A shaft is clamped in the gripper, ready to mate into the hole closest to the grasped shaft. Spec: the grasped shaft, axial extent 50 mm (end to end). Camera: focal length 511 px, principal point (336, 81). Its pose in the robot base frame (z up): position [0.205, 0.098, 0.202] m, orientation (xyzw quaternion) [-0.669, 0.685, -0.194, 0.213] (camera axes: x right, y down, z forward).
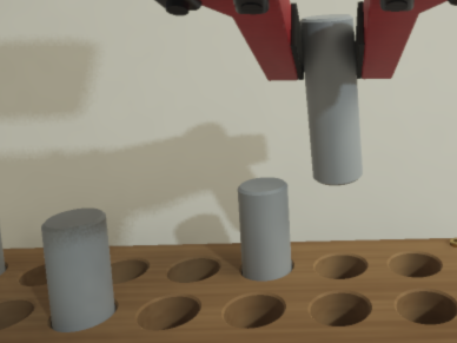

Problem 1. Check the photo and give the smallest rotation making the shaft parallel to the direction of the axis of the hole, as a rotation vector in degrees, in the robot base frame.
[1, 5, -2]
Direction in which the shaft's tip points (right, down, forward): [0.07, 0.98, 0.21]
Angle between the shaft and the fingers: 59°
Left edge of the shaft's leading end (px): (315, 177)
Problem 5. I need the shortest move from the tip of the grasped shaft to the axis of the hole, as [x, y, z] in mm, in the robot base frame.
[0.0, 0.1, 0.0]
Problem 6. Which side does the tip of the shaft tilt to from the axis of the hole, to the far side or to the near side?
Far side
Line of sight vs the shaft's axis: 67°
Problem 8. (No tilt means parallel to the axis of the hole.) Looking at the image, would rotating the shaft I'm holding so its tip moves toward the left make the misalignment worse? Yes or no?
No
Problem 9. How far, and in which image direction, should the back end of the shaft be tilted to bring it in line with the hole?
2° to the right
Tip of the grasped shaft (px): (338, 176)
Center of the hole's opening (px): (340, 265)
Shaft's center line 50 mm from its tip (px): (326, 17)
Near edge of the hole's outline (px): (341, 278)
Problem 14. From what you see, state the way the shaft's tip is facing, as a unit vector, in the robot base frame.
[-0.70, -0.04, -0.71]
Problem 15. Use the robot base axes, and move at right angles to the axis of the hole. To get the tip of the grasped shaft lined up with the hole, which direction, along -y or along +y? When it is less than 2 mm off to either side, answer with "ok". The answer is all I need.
ok
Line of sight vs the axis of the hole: 63°
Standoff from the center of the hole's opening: 29.7 mm
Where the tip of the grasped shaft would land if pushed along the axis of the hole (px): (340, 265)
